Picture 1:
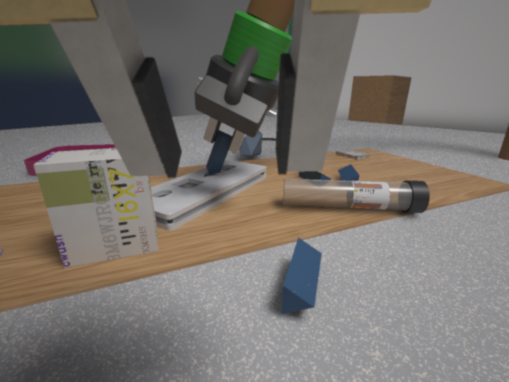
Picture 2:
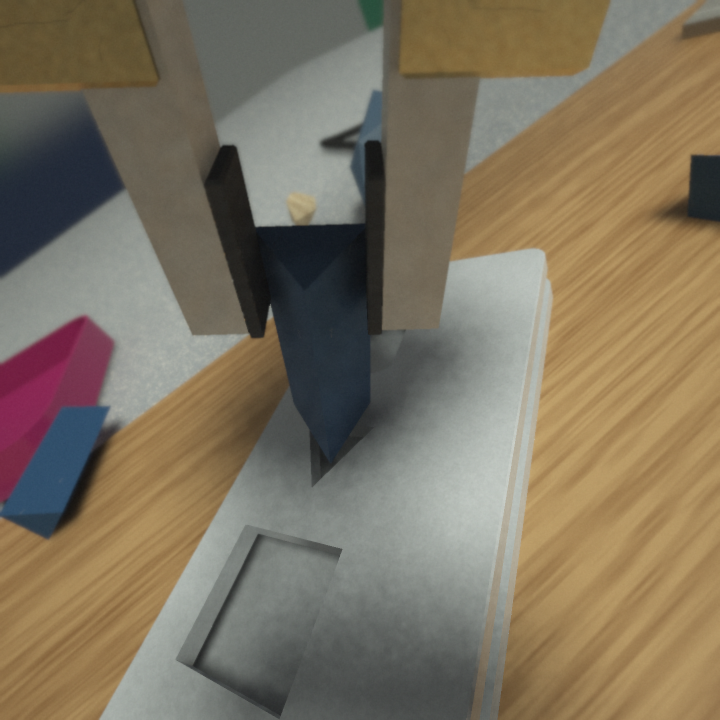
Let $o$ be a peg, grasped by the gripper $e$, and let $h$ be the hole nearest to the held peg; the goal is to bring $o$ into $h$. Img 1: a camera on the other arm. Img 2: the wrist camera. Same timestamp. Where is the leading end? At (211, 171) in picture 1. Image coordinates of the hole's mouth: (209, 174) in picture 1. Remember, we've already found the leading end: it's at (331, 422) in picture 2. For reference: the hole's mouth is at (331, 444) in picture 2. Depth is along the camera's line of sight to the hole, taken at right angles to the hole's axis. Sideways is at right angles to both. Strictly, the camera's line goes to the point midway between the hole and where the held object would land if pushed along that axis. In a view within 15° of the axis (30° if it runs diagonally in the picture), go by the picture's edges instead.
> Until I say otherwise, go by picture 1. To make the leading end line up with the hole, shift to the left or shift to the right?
left
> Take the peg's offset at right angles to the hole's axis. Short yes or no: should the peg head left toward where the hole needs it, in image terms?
Yes
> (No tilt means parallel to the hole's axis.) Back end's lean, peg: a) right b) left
a
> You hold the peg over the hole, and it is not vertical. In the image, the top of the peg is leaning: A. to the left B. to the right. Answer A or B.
B
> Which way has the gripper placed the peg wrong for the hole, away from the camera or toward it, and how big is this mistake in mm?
Away from the camera, 3.3 mm.
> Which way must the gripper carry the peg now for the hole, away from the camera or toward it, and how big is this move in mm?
Toward the camera, 3.3 mm.
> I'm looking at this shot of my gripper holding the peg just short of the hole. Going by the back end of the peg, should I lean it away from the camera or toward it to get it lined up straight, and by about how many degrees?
Away from the camera, 14°
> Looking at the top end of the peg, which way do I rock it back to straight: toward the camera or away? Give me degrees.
Away from the camera, 14°
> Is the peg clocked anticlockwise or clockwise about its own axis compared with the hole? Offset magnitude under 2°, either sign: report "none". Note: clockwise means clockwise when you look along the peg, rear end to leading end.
anticlockwise
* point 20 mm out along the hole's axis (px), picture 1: (208, 159)
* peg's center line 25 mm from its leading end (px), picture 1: (217, 154)
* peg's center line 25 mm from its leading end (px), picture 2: (323, 356)
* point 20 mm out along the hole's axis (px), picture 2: (289, 394)
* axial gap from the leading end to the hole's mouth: 3.4 mm
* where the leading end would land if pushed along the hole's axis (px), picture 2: (337, 429)
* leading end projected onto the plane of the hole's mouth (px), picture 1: (211, 173)
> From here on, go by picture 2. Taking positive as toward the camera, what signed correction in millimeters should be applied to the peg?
+2.5 mm
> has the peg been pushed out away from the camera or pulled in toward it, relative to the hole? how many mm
pushed out away from the camera, 2.5 mm
